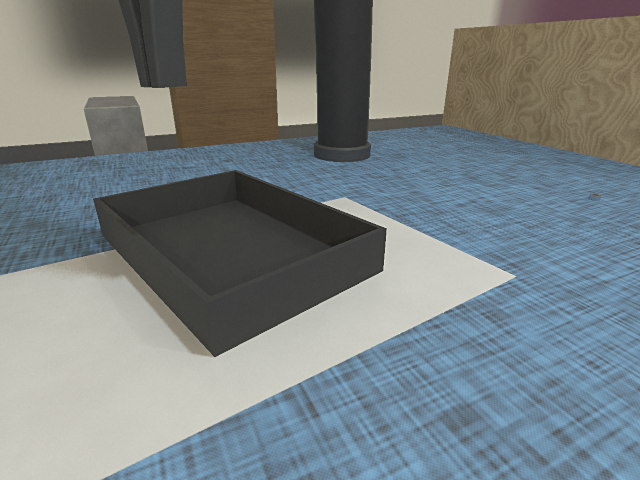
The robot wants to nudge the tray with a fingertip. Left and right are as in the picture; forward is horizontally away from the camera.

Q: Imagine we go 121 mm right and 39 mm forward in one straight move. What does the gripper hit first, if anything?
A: Nothing
